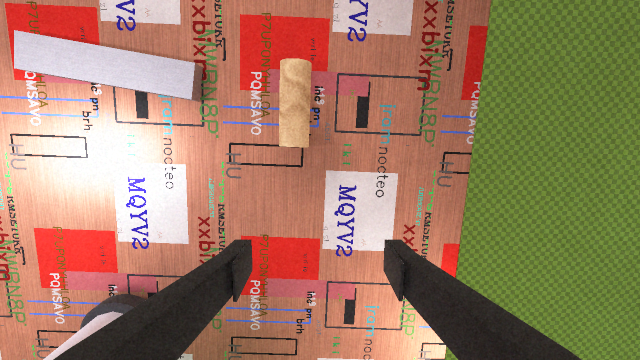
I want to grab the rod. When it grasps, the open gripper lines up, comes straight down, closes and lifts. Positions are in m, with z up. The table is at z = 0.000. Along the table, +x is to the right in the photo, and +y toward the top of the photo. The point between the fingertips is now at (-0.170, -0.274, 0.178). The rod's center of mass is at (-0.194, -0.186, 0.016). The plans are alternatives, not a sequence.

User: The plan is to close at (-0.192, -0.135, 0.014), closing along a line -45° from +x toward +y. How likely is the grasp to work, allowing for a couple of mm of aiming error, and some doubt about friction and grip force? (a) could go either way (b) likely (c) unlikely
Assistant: c

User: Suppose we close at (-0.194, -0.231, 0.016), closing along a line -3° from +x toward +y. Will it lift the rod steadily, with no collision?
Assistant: Yes

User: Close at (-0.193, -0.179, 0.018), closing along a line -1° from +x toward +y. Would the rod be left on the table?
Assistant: No
